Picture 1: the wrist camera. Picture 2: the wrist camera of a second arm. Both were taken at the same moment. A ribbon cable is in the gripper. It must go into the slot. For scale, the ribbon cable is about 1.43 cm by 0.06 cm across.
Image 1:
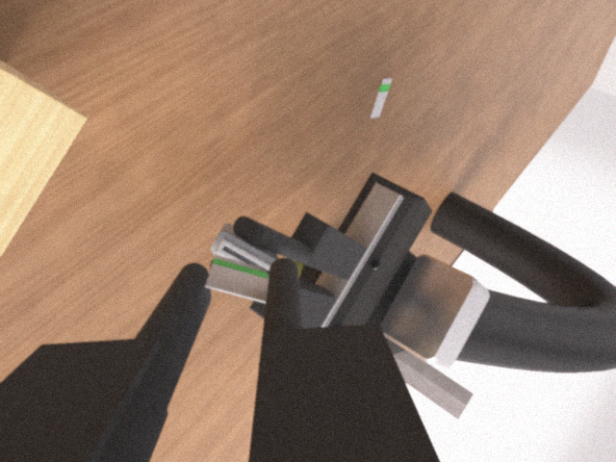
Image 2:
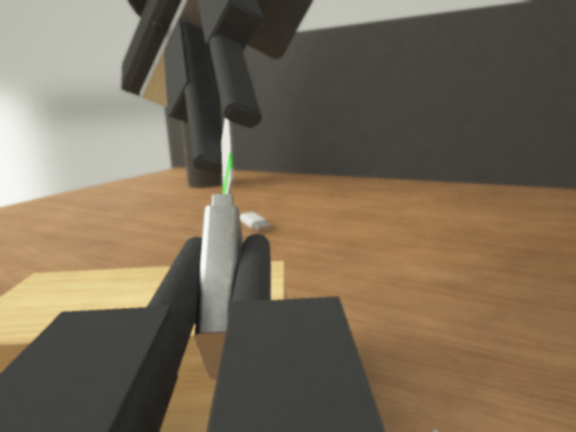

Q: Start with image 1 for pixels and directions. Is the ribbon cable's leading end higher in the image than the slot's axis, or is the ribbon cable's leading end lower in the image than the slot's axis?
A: Higher
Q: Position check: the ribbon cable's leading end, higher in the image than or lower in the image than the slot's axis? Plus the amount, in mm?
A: Higher, 1 mm
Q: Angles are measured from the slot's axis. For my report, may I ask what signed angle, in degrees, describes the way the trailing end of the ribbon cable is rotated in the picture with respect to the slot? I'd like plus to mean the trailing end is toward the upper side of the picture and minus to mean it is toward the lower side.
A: -4°
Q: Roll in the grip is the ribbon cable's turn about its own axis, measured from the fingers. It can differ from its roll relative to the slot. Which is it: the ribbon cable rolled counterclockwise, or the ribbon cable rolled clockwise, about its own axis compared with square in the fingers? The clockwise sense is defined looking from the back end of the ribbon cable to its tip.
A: Clockwise
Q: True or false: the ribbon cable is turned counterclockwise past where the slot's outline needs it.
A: True
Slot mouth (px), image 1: (246, 260)
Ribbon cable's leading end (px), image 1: (240, 262)
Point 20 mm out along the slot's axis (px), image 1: (246, 273)
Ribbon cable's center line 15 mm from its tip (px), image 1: (239, 277)
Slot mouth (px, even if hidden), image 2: (227, 218)
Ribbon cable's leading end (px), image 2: (228, 198)
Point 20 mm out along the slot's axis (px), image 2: (229, 163)
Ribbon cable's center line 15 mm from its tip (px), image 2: (226, 158)
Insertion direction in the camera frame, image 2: [0.05, 0.75, -0.66]
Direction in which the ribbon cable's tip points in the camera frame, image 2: [0.12, 0.77, -0.63]
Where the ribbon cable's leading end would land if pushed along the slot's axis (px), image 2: (227, 223)
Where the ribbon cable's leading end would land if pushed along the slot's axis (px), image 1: (241, 258)
